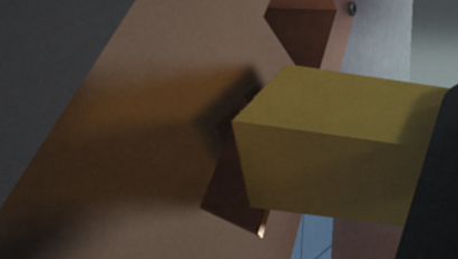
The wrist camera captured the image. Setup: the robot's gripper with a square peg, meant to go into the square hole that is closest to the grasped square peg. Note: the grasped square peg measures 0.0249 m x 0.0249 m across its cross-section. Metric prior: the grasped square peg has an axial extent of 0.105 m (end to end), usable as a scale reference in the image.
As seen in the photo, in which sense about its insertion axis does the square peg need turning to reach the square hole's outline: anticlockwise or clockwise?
anticlockwise

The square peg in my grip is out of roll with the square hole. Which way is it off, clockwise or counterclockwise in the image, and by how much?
Clockwise, by 27°.

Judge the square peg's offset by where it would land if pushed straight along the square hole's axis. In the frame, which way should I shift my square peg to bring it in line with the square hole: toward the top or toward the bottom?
bottom

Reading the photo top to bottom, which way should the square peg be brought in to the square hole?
Toward the bottom

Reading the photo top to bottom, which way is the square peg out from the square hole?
Toward the top

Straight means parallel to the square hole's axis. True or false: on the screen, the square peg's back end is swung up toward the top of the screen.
False

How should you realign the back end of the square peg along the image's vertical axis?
Tilt it up

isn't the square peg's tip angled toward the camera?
yes

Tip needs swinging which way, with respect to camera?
Away from the camera.

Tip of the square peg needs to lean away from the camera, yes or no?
Yes
